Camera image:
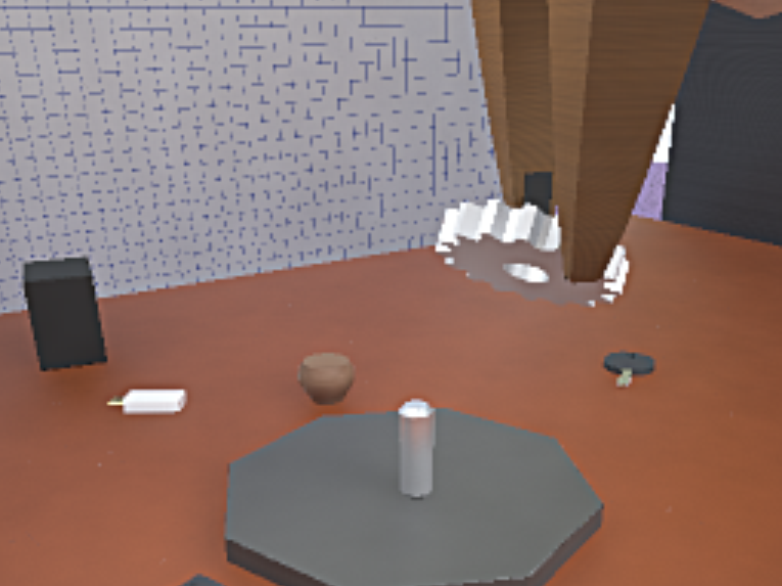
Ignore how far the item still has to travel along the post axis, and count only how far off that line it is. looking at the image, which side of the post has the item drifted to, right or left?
right
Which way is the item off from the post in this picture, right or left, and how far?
Right, 31.9 mm
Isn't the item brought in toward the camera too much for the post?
Yes
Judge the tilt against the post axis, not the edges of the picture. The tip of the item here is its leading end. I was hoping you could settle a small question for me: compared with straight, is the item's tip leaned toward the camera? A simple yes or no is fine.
Yes
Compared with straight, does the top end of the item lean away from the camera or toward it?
away
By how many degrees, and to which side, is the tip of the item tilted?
15° to the left
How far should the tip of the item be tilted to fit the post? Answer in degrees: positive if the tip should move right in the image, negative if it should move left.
+15°
